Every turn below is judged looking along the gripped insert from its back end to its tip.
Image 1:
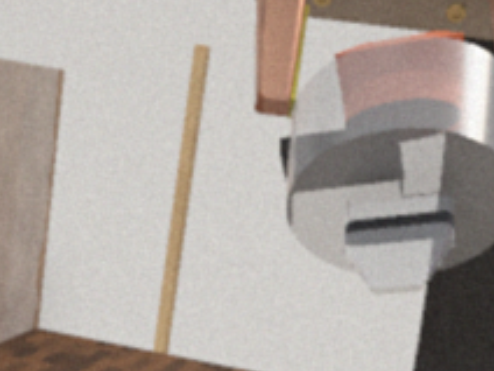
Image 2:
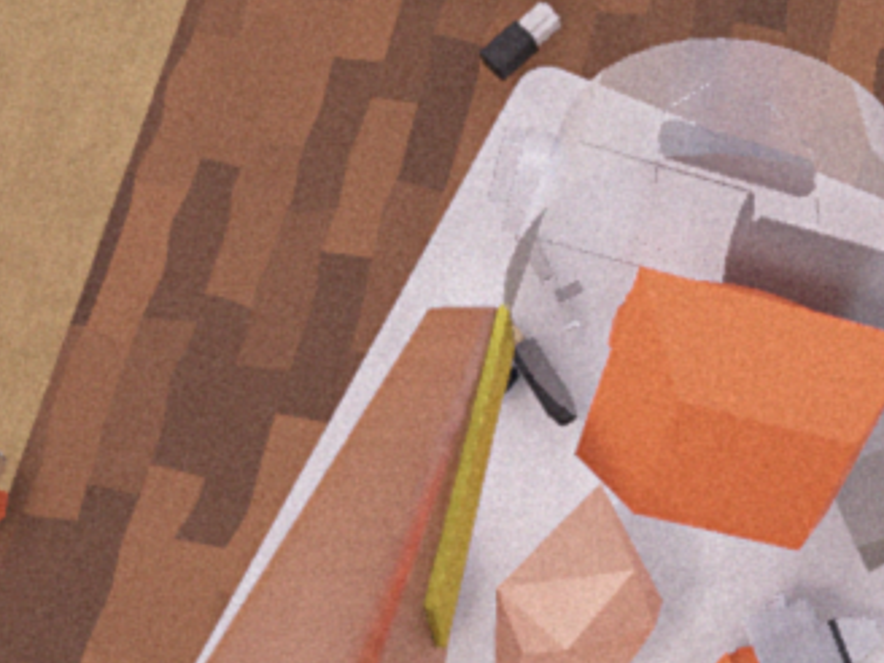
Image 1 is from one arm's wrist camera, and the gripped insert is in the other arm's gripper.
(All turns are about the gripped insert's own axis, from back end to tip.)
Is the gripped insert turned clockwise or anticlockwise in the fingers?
Clockwise
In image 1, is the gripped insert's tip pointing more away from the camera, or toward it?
Toward
